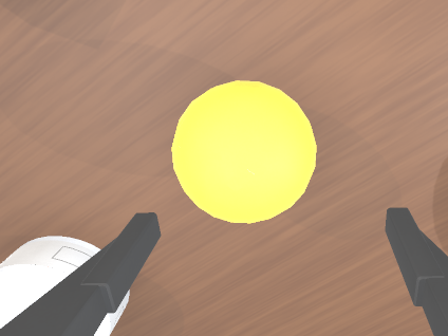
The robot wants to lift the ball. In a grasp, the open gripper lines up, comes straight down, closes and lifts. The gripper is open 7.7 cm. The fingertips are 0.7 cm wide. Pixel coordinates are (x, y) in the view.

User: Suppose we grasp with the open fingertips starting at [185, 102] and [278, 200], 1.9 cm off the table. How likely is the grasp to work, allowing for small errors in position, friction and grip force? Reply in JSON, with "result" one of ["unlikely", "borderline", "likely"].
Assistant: {"result": "likely"}
